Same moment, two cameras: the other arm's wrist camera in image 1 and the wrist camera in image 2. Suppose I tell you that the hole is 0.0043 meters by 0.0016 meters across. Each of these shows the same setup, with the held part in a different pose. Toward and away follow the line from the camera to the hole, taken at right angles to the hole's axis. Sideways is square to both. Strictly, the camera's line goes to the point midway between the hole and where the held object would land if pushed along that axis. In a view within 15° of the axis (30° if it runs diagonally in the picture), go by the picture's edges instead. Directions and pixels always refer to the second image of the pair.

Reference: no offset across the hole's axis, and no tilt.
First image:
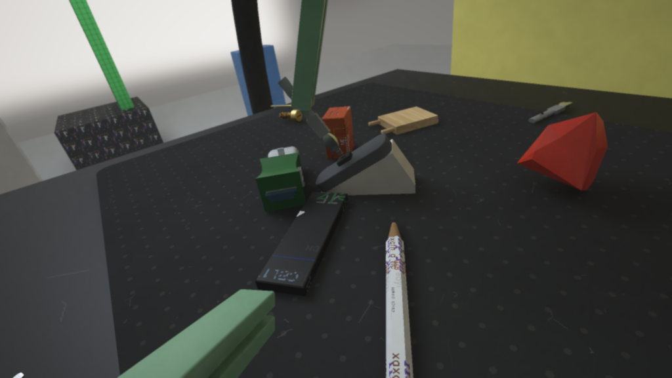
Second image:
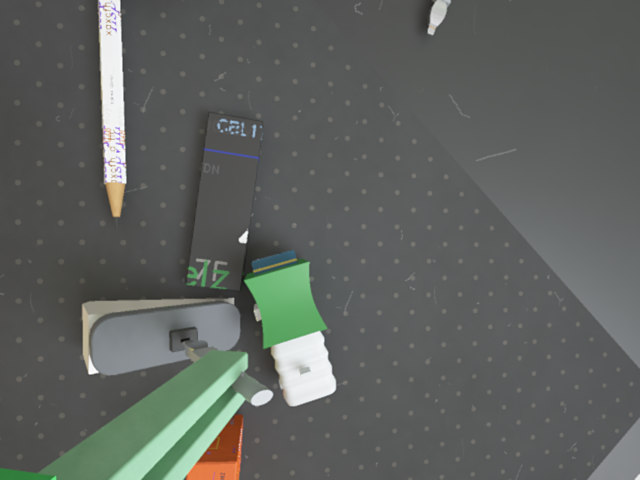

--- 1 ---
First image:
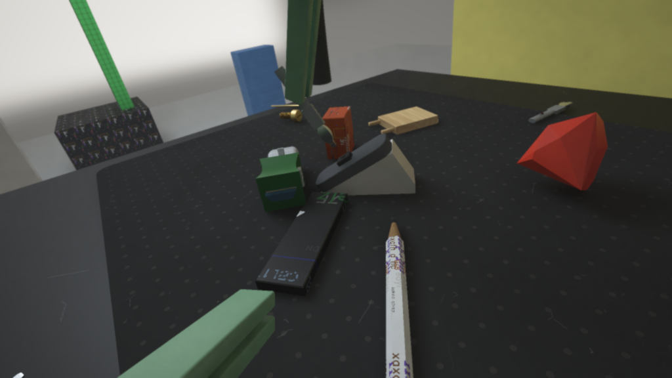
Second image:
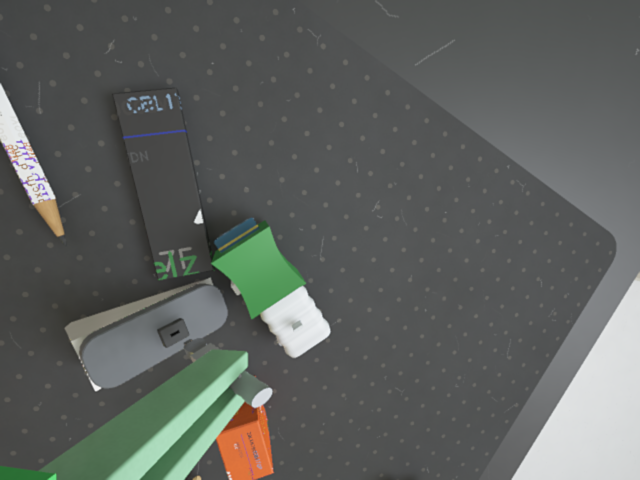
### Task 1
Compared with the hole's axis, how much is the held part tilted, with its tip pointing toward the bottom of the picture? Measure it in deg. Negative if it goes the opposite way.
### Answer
-2.3
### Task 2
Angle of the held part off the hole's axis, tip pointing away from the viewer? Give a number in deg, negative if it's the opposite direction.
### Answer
1.5
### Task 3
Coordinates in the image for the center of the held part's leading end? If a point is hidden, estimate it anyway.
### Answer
(186, 341)
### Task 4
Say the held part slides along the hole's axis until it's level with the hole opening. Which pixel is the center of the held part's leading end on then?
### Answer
(179, 337)
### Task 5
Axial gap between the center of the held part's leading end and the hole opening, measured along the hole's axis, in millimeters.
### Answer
9.3 mm

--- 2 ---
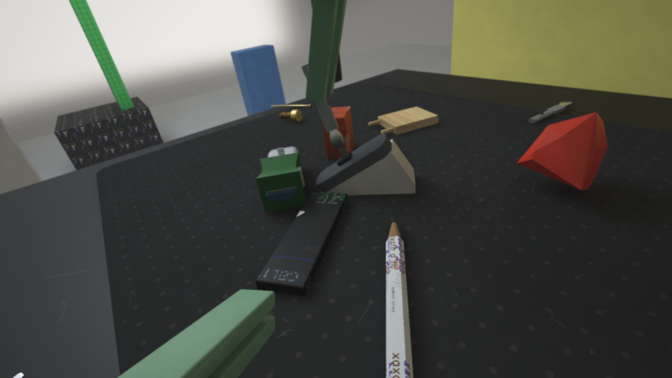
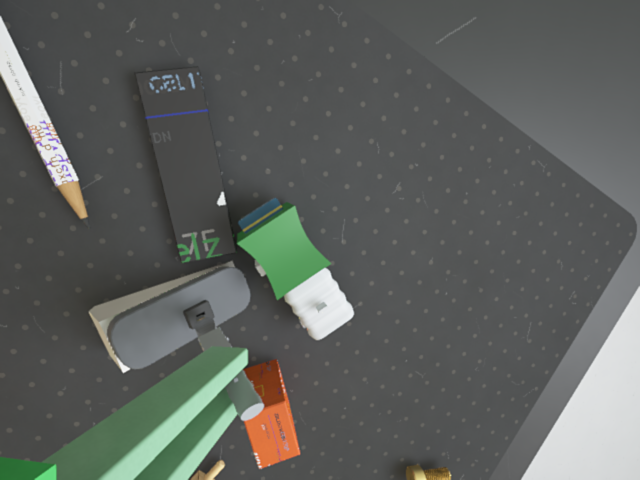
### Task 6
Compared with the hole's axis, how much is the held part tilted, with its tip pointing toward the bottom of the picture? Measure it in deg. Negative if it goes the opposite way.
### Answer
-15.9
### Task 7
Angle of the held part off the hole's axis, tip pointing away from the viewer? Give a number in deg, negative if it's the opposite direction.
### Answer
2.0
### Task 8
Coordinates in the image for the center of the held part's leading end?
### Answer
(199, 316)
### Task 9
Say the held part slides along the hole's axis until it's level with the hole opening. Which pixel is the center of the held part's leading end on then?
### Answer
(197, 316)
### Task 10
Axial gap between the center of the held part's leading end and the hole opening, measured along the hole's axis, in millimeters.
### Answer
2.3 mm

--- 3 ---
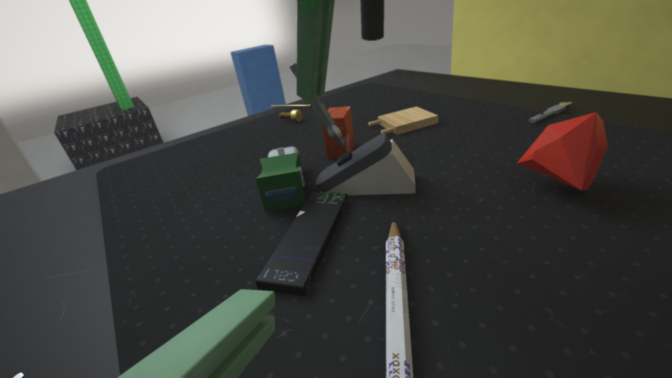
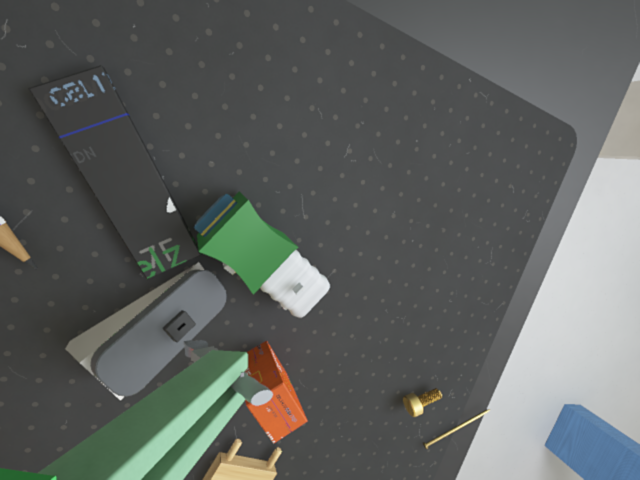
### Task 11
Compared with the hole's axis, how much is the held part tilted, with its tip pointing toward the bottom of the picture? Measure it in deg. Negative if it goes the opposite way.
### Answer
-5.6
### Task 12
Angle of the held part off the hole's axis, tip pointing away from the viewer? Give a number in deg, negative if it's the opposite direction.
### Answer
5.3
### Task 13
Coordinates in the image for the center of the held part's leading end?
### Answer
(186, 341)
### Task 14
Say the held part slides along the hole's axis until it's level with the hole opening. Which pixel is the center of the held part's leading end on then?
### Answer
(181, 339)
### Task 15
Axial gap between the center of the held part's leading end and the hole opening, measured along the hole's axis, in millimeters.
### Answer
6.0 mm

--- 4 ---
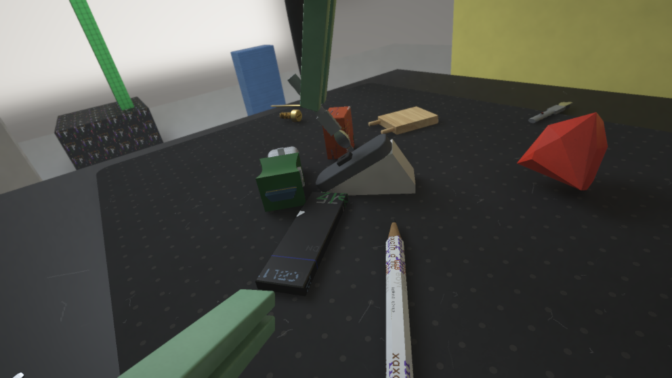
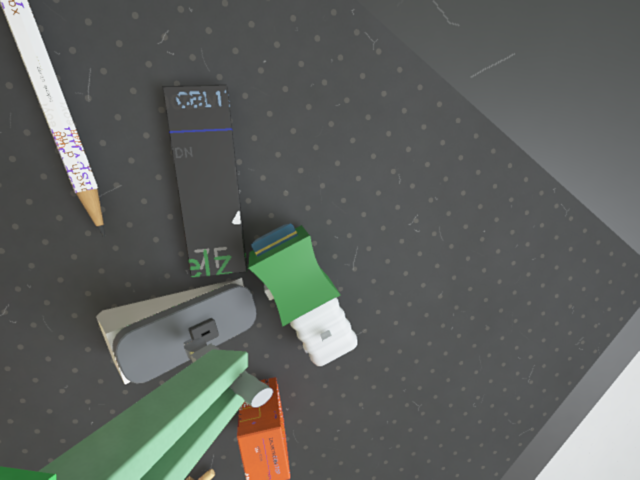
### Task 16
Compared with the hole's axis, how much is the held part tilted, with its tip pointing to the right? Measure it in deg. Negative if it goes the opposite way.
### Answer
0.9
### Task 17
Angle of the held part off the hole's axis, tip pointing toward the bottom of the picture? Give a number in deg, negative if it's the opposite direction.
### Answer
3.8
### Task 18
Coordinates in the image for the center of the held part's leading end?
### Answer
(186, 341)
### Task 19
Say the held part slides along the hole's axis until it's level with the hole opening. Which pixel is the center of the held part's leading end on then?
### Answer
(186, 341)
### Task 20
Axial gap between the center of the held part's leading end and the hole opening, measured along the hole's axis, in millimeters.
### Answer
0.2 mm

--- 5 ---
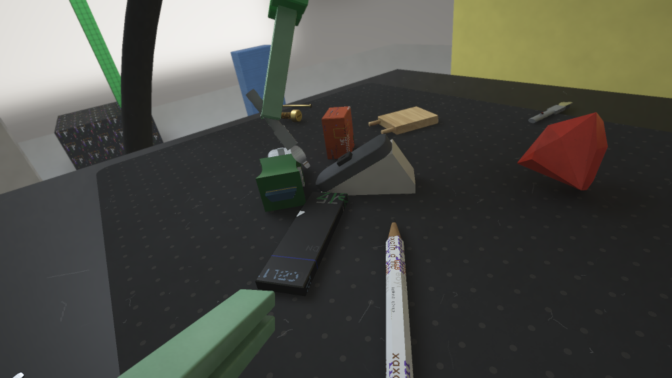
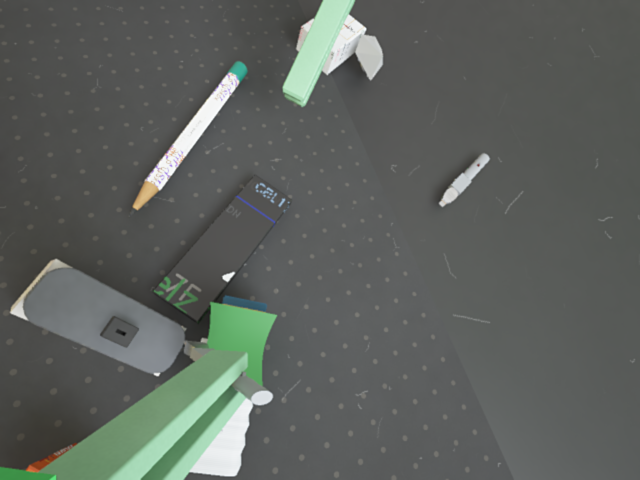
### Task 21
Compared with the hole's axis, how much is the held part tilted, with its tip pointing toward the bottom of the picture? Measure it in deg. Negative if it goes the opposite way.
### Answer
-5.4
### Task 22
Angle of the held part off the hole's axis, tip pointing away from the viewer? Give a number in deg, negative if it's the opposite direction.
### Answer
0.0
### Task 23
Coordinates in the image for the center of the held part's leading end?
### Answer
(186, 341)
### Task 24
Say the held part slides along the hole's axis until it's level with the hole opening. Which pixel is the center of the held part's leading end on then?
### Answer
(178, 338)
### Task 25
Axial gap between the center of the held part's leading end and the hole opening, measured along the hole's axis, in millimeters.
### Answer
10.3 mm
